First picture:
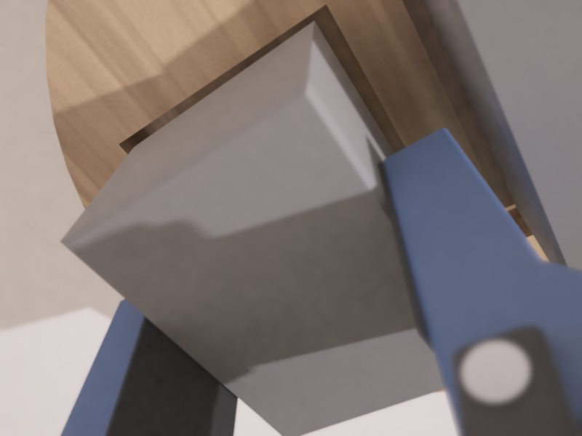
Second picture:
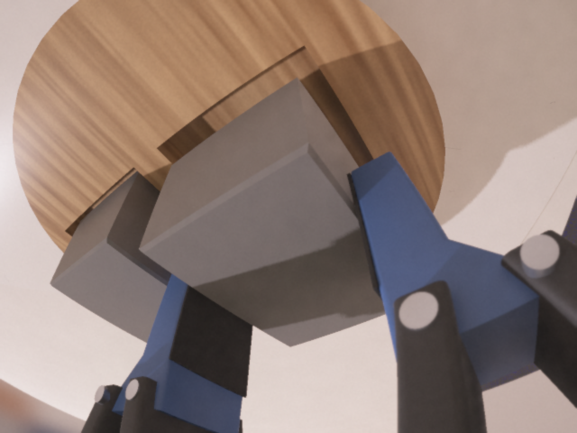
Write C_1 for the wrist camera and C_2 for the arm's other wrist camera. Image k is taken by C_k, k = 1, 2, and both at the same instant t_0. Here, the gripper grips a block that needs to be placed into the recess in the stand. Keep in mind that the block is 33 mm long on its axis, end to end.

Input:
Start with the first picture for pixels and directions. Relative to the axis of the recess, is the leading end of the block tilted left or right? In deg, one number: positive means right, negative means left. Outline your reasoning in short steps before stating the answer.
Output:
Leading end at [302, 200]
30 mm back along its center line: [294, 300]
If it were straight, that would be at [294, 300]
The difference has a component of 0.0 px left
At about 6.34 px/mm, that's 0.0 / 6.34 = 0.0 mm
Its tail end leans asin(0.0 / 30) = 0° that way
=> 0

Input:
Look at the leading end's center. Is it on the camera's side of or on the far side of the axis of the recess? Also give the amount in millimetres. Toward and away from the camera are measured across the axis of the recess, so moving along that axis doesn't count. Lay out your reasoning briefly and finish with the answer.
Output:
The first picture: leading end at [302, 200], recess at [303, 205]
The second picture: leading end at [290, 192], recess at [290, 181]
Let g be the gap along the axis, d the offset away from the first picture's camera, and s the offset to the right in the first picture
s ≈ -0.2 mm
In the first picture it looks -1.1 mm out along the axis: 0.54 g + 0.84 d = -1.1
In the second picture it looks 3.3 mm out along the axis: 0.6 g - 0.8 d - 0.08 s = 3.3
Solving: g = 2.0 mm, d = -2.6 mm
=> camera's side, 2.6 mm

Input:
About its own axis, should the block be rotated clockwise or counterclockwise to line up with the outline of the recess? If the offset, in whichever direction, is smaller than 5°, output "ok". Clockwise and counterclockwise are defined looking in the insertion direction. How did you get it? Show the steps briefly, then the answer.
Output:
Across its leading end, its midline runs from [227, 241] to [389, 153]
Matched to the recess, that would run from [226, 239] to [390, 155]
So it's rolled about 1° counterclockwise
=> ok
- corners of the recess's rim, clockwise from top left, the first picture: [118, 144], [326, 4], [468, 261], [288, 333]
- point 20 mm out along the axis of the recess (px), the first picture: [298, 264]
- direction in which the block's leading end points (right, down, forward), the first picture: [0.06, -0.57, 0.82]
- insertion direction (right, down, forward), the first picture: [0.06, -0.57, 0.82]
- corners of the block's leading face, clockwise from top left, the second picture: [176, 164], [296, 80], [387, 217], [287, 265]
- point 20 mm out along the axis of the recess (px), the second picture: [293, 229]
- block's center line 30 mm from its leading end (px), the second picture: [295, 273]
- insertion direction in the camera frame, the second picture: [-0.03, -0.68, 0.73]
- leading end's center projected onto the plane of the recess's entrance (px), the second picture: [290, 188]
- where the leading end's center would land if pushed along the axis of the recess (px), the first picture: [303, 195]

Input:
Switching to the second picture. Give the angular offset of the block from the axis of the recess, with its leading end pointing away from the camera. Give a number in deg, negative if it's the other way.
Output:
0
